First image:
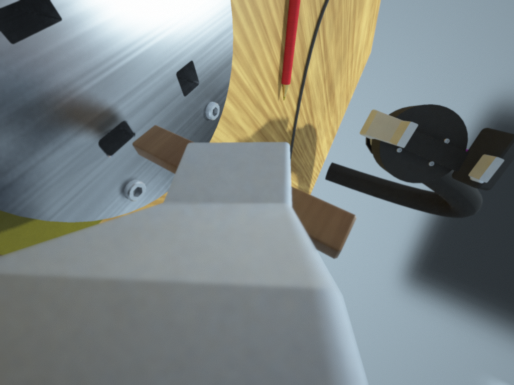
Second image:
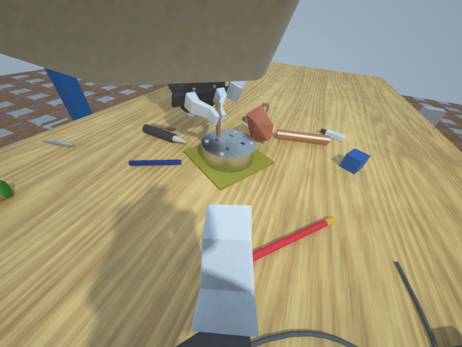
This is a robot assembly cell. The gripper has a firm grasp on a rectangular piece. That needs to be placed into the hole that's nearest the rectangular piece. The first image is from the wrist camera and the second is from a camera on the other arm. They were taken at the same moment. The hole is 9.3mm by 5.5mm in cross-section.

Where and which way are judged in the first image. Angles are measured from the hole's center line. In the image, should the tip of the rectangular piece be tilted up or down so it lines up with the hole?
down
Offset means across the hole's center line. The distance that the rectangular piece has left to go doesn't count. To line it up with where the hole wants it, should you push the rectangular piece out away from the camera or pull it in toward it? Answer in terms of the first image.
Pull in
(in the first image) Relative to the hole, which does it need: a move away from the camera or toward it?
toward
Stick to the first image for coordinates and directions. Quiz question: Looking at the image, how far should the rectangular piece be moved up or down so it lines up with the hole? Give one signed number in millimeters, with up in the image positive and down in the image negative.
-2.8 mm
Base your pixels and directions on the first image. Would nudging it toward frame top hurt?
Yes
